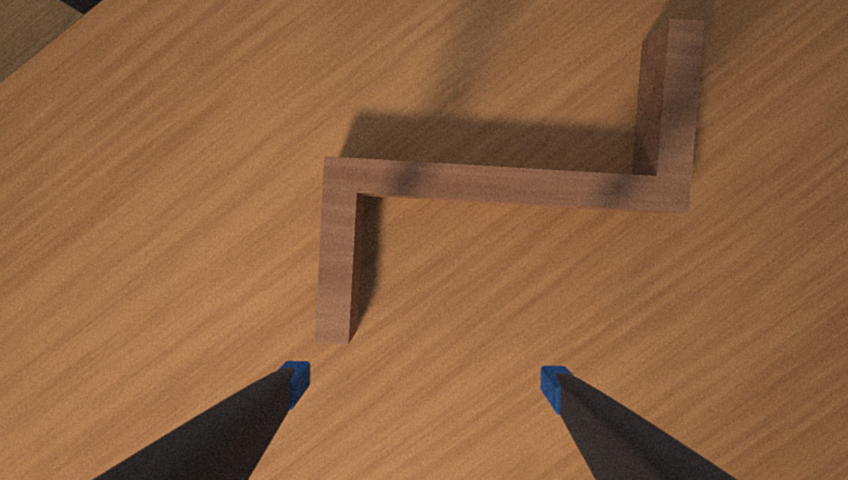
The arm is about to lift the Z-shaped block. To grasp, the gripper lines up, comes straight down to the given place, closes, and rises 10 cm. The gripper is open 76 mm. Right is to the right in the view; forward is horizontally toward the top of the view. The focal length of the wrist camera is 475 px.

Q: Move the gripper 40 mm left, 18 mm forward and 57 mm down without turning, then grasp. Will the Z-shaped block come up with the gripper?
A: No.

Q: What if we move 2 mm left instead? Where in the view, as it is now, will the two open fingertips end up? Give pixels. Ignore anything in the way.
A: [303, 373] and [533, 378]

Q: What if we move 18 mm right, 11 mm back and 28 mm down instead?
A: [374, 379] and [568, 382]

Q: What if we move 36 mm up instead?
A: [276, 418] and [573, 424]

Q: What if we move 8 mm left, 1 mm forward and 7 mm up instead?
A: [279, 376] and [519, 381]
